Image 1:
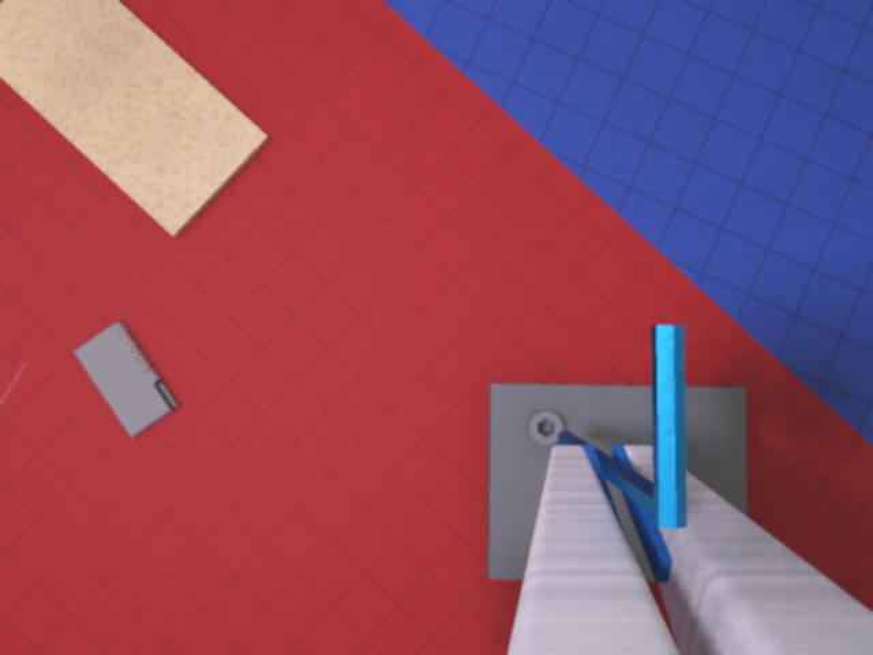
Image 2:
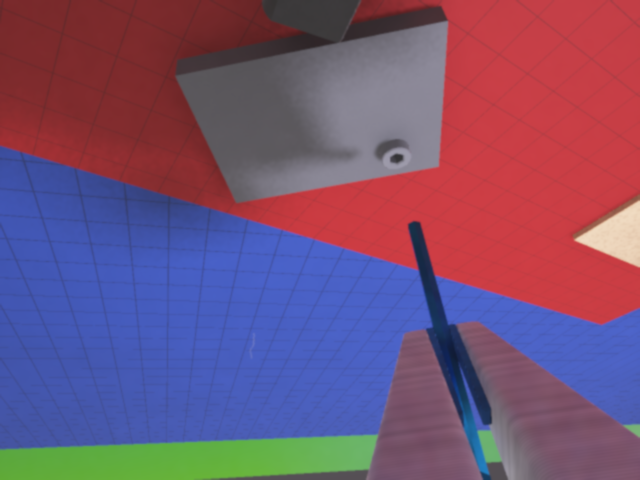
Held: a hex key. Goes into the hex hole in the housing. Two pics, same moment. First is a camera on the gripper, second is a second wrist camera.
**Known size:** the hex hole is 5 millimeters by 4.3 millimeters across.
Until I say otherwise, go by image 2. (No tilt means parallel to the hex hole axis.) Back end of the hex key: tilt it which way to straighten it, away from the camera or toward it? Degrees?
Away from the camera, 2°
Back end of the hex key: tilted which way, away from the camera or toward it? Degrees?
Toward the camera, 2°
